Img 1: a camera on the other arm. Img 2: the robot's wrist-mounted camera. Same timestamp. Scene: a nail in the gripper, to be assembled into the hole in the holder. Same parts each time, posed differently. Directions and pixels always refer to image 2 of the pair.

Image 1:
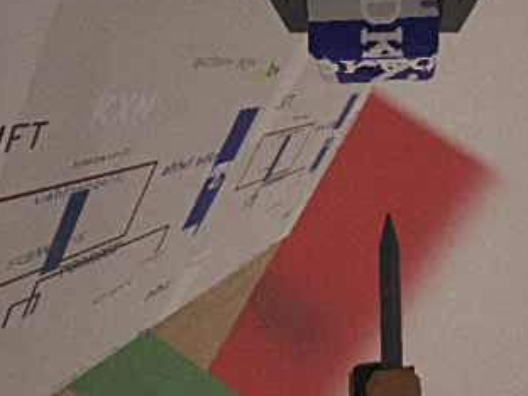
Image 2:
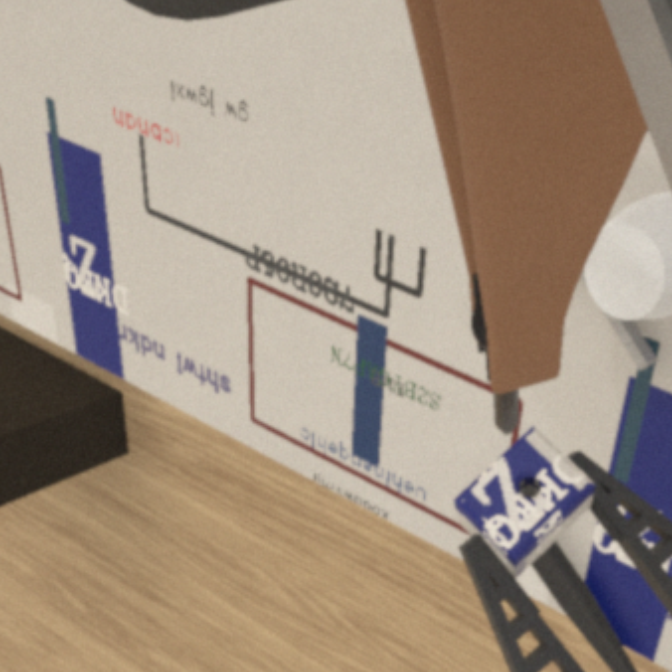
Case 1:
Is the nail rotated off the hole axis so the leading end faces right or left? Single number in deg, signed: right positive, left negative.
0

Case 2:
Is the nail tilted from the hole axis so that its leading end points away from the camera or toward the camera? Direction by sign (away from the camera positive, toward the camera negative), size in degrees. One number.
0

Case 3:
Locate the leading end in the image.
(506, 434)

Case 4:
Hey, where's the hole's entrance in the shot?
(529, 485)

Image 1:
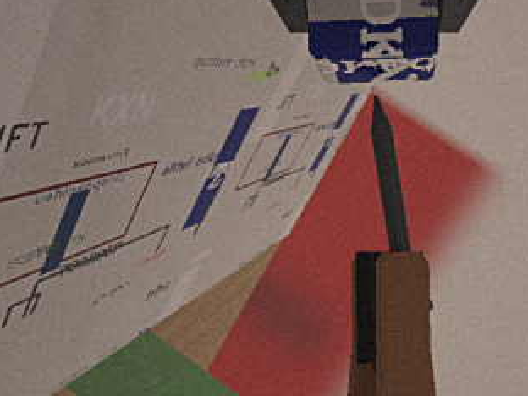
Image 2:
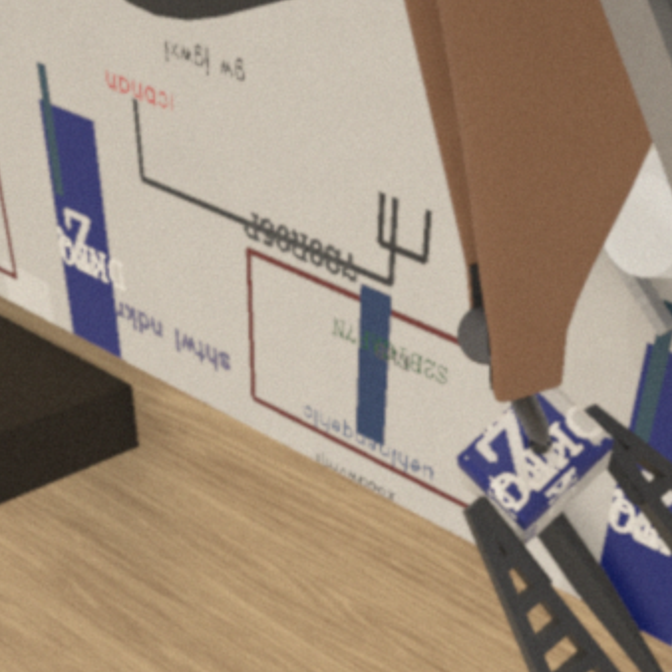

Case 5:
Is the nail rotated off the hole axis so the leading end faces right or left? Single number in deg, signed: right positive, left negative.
12

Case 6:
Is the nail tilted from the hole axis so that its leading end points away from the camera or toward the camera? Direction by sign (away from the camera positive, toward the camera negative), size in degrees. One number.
-1

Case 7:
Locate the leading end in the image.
(545, 443)

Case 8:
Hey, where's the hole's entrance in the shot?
(540, 440)

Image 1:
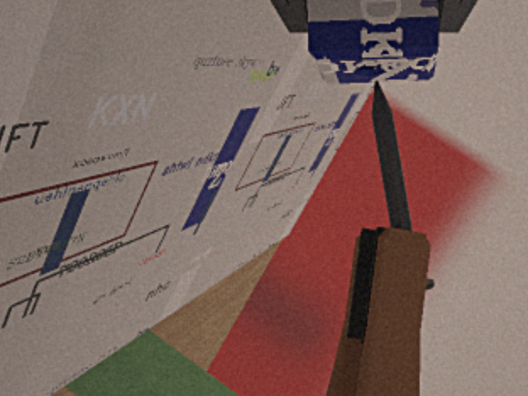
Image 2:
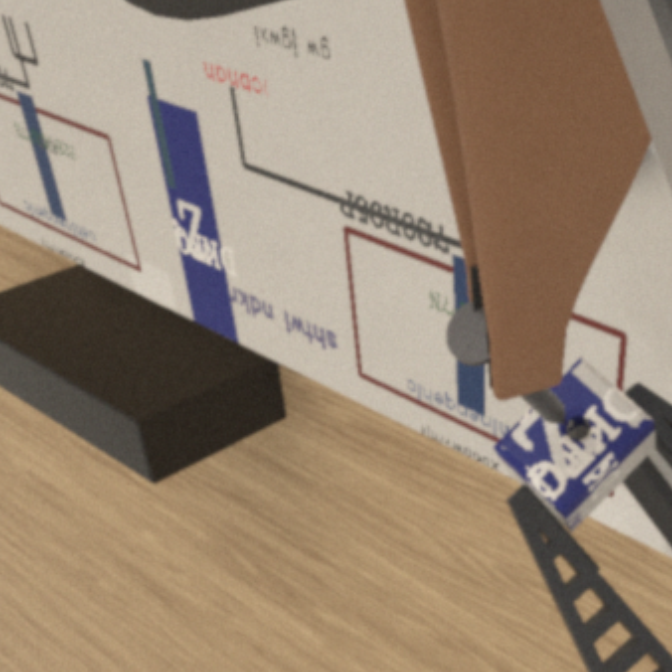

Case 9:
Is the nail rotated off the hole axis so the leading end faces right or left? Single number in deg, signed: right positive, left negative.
10

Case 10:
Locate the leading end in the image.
(564, 422)

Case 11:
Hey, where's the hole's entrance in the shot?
(577, 426)

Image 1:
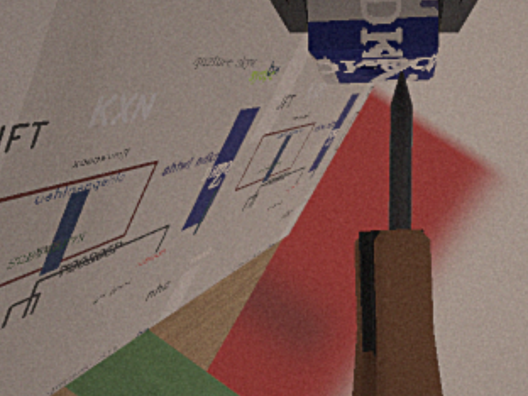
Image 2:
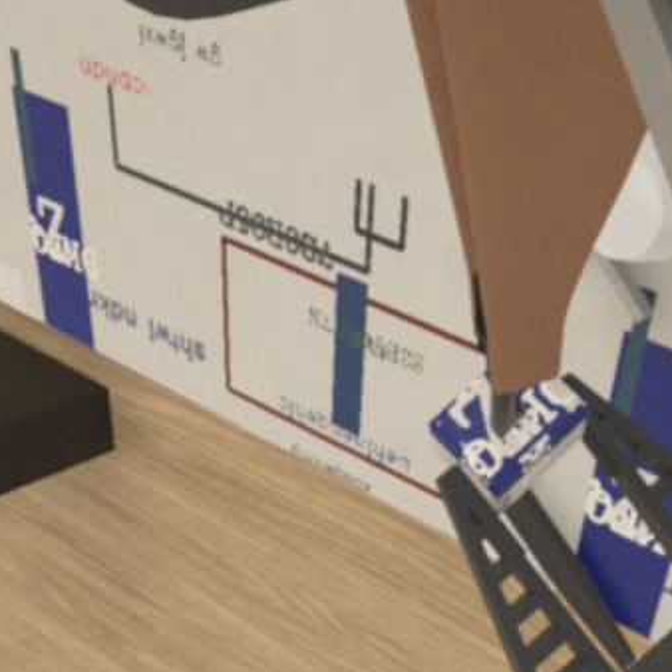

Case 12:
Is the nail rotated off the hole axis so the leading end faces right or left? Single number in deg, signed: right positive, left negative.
-2

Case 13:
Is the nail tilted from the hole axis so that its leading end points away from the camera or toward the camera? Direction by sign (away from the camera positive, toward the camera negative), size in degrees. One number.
-1

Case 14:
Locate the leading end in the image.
(500, 438)

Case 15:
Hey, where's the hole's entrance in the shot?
(514, 406)

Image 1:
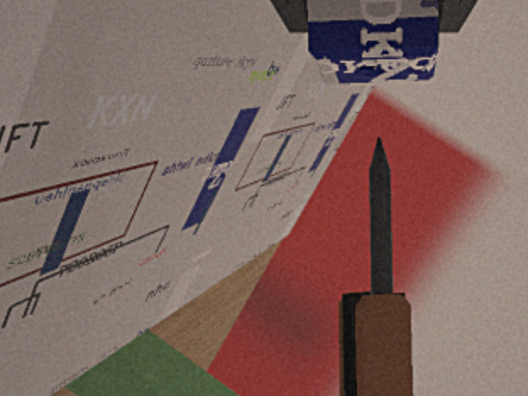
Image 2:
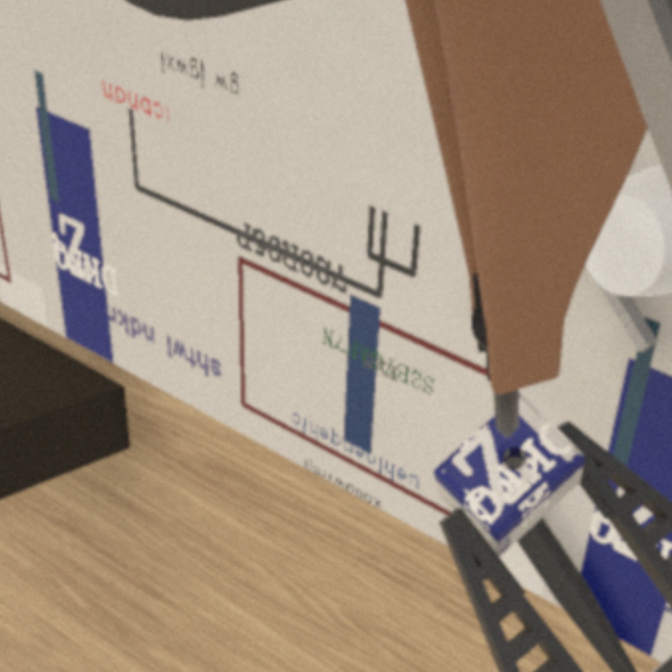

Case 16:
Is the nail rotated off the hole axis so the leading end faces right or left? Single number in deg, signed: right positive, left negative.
0

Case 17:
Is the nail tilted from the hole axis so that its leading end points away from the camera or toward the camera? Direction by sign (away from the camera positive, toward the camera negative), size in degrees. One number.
-1

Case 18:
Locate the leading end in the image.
(507, 436)

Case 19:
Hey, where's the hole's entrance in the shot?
(514, 456)

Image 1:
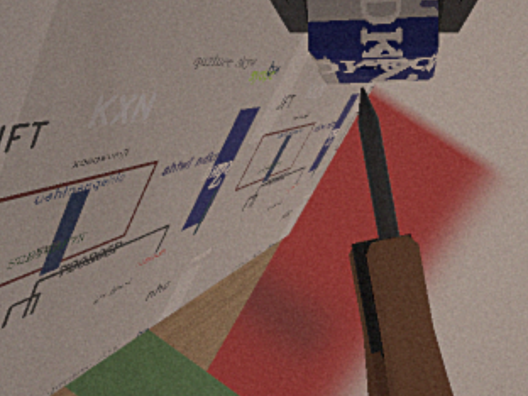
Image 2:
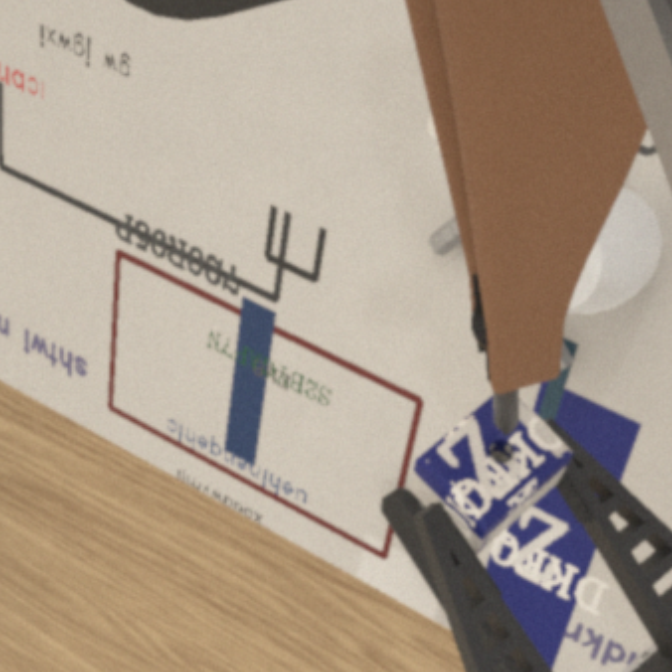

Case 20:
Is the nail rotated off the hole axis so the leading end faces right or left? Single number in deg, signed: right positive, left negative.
8

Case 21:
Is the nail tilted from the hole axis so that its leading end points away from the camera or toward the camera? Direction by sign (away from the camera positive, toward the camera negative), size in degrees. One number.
6

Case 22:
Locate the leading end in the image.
(506, 434)

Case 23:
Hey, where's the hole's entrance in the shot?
(502, 449)
